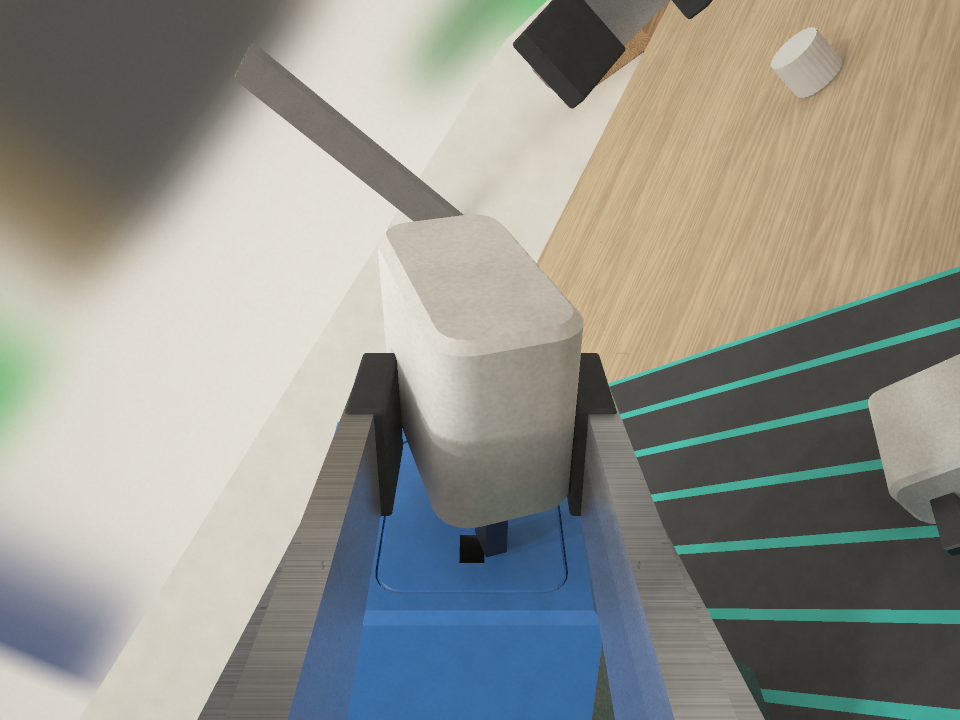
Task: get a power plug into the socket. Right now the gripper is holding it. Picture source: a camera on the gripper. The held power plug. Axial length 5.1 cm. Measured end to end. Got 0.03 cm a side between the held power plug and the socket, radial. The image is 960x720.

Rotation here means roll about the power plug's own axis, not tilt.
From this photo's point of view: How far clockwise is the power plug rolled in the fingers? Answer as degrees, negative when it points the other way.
-18
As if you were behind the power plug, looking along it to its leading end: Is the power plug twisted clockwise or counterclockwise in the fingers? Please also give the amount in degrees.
18° counterclockwise
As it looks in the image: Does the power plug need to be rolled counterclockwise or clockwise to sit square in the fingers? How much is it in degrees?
18° clockwise
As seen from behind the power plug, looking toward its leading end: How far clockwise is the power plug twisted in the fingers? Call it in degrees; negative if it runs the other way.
-18
